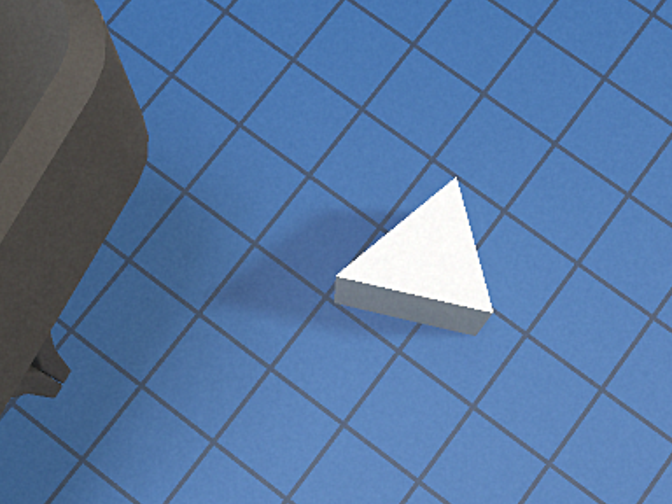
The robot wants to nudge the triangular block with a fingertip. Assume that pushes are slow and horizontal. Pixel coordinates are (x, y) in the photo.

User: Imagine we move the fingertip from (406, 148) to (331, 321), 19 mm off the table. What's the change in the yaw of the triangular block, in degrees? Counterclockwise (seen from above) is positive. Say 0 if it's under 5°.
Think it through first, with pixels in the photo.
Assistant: In the photo, it goes mostly down.
The center of mass is at (422, 269).
The push's line passes left of the center of mass.
Pushing down, left of the center of mass, turns it counterclockwise.
Answer: 19
